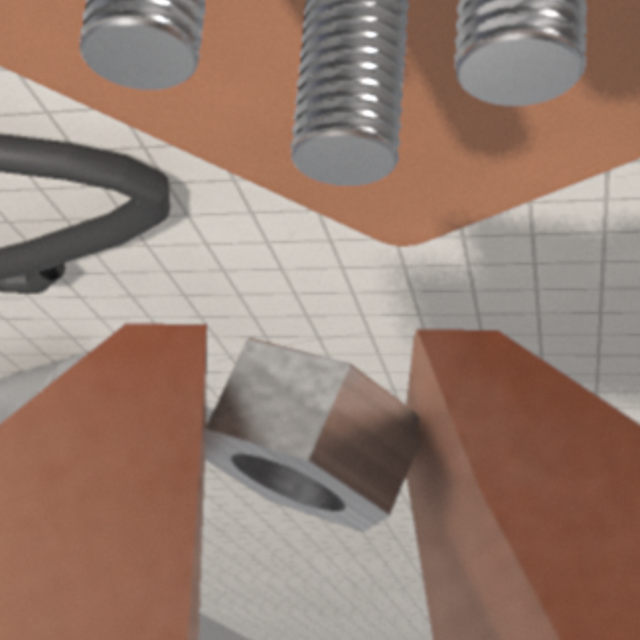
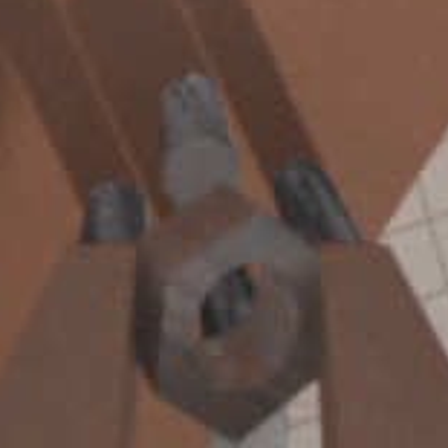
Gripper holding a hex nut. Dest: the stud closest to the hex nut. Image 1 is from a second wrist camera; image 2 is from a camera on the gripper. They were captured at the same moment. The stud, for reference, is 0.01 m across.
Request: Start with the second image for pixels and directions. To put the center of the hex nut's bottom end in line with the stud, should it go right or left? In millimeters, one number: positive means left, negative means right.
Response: 0
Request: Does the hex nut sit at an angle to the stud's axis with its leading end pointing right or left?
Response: left
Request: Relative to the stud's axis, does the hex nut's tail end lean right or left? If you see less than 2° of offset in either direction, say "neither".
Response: right
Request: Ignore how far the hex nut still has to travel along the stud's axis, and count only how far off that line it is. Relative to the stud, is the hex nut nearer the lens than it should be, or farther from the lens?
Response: Farther
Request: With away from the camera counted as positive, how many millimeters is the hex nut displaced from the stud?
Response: 2 mm
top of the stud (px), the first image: [343, 161]
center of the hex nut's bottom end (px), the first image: [327, 393]
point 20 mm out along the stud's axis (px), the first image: [326, 369]
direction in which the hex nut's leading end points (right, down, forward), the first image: [0.41, -0.87, 0.25]
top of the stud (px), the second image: [201, 175]
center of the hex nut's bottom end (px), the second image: [211, 281]
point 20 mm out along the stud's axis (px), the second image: [211, 249]
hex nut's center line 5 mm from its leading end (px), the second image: [231, 306]
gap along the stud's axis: 23 mm
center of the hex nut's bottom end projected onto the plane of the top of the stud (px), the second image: [200, 190]
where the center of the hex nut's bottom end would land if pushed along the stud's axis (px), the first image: [347, 152]
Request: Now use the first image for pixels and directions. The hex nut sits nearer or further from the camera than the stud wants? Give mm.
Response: Nearer, 2 mm.
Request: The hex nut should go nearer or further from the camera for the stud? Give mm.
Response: Further, 2 mm.
